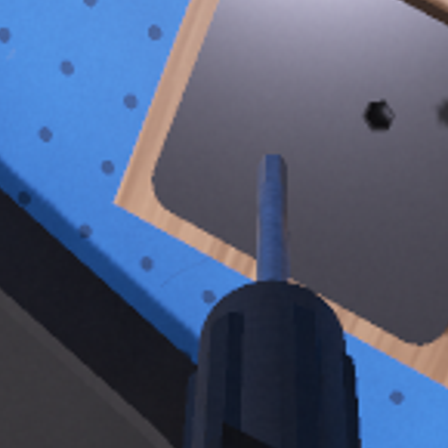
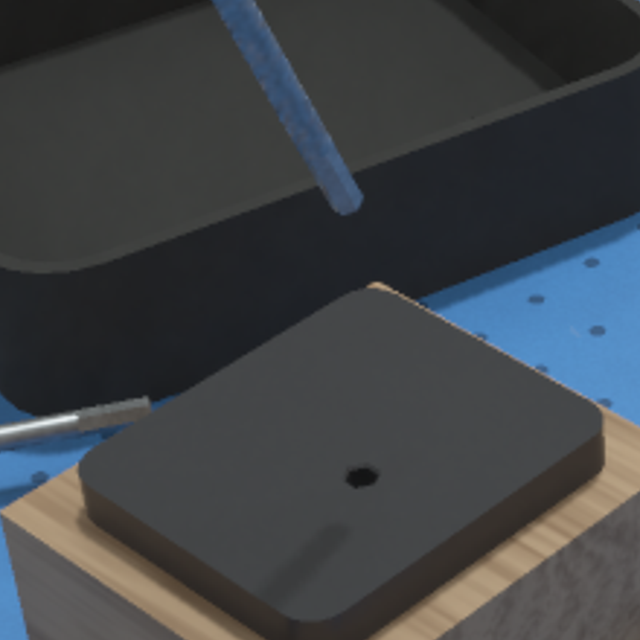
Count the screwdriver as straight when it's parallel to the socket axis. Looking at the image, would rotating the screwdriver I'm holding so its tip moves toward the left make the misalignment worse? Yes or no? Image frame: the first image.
Yes
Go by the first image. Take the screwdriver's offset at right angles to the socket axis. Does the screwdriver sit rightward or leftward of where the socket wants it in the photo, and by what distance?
Leftward, 2.7 mm
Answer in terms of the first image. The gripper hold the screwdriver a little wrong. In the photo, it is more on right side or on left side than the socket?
Left side
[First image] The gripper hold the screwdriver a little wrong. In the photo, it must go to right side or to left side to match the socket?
Right side
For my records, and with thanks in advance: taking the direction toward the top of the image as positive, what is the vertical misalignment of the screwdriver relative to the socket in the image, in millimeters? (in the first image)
+1.0 mm
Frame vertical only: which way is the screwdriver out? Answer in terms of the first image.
Toward the top
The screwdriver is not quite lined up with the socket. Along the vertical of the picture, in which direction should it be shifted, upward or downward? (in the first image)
Downward
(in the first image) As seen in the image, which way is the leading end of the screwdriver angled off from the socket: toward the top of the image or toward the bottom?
top
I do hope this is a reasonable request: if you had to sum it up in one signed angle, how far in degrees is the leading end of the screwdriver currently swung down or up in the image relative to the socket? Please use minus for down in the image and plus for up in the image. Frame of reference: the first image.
+8.0°
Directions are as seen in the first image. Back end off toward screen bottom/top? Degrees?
Toward screen bottom, 8.0°
